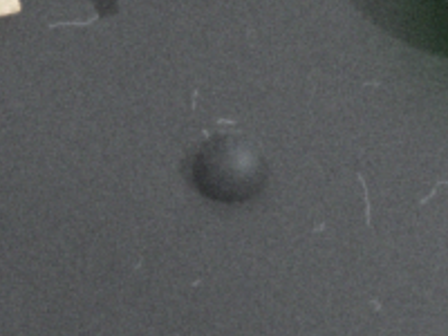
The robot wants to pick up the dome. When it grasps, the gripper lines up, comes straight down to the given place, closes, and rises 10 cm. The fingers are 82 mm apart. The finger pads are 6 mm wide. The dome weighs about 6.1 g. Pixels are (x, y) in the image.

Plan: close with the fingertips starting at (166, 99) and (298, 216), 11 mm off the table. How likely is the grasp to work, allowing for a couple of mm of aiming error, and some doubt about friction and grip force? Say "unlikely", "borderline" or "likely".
borderline
